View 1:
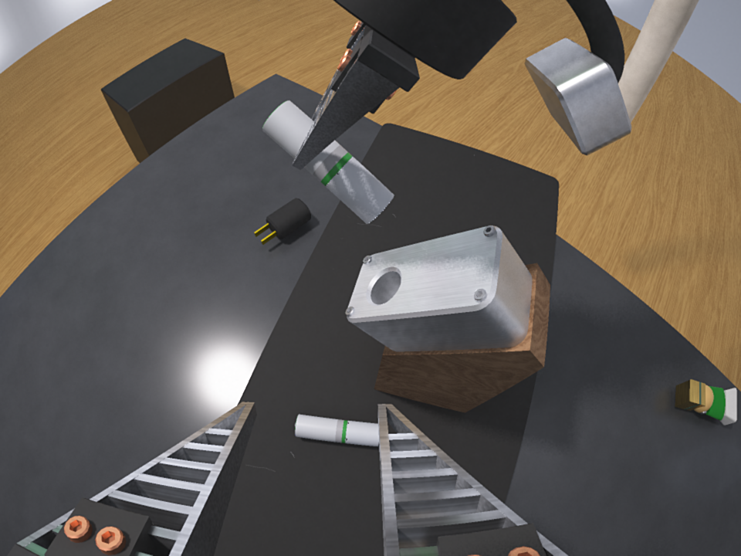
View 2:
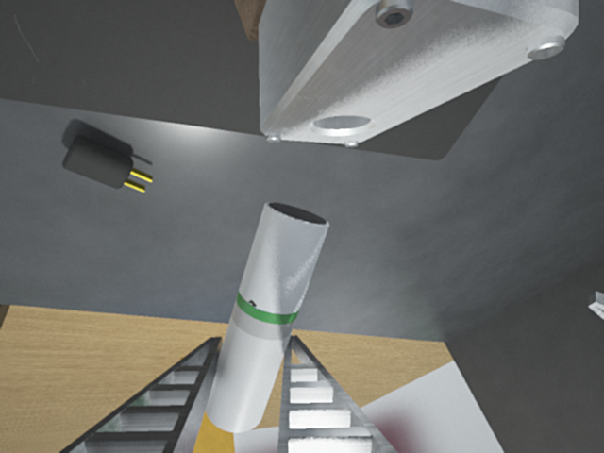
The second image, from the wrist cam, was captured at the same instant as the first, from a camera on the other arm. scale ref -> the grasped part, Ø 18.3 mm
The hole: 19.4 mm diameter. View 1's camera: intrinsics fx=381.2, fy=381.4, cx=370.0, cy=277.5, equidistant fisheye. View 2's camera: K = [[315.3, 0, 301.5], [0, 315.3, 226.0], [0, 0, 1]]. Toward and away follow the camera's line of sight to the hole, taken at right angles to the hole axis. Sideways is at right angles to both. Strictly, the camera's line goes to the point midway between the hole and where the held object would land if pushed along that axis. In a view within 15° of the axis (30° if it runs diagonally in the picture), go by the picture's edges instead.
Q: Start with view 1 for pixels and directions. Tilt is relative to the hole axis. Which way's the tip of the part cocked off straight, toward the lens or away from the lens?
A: Toward

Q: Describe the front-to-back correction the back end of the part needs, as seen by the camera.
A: Leaning toward the camera

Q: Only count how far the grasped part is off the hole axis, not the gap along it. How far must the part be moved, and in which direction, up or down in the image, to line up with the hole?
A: 26 mm down

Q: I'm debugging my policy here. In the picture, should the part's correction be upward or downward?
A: Downward
